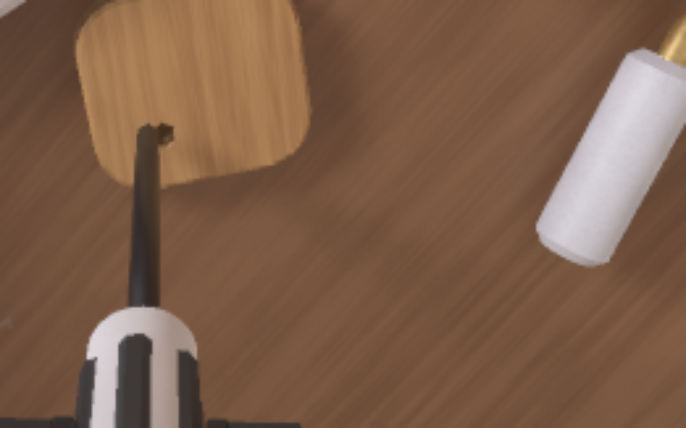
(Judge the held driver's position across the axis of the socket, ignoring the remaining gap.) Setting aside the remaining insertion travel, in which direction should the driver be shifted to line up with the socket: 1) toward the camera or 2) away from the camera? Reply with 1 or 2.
2
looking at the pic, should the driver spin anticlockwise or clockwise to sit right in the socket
anticlockwise
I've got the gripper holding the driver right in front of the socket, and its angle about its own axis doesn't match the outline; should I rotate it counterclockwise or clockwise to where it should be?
Rotate it 11° counterclockwise.
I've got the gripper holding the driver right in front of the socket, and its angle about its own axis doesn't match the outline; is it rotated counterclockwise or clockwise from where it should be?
It's rotated 11° clockwise from where it should be.
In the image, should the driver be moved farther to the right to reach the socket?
Yes
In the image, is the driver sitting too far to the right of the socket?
No
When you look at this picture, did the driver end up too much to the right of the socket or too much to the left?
left
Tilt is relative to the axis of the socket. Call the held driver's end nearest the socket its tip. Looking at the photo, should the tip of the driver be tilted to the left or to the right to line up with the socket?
To the left.
